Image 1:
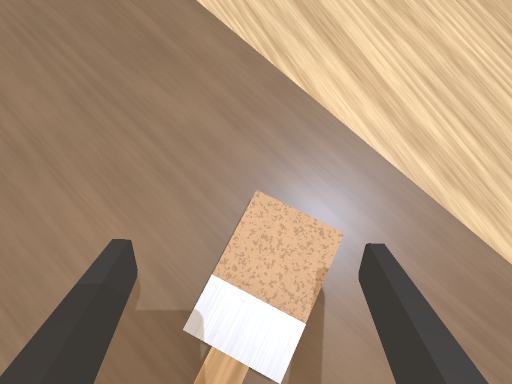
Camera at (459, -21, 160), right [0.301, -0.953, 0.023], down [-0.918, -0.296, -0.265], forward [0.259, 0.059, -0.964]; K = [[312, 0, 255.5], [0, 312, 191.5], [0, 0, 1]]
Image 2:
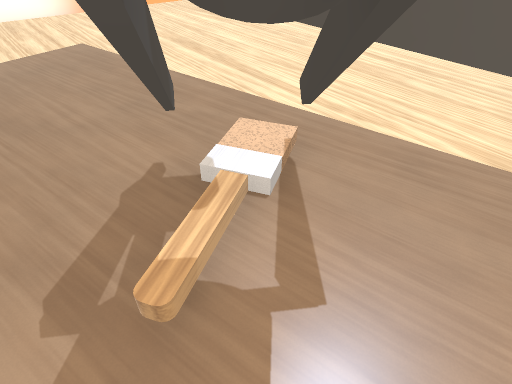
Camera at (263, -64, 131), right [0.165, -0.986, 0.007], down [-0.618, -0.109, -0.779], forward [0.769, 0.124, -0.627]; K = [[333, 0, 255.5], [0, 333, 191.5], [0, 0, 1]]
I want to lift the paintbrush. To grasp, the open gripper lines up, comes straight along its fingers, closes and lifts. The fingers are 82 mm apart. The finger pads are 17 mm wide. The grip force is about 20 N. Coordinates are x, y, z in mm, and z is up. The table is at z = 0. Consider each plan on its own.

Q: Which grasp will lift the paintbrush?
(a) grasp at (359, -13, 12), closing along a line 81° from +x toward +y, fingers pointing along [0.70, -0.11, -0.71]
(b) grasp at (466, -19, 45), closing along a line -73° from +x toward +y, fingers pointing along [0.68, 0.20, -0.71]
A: (a)

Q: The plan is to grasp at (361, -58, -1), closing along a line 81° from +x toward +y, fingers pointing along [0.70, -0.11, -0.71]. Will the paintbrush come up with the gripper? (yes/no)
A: no
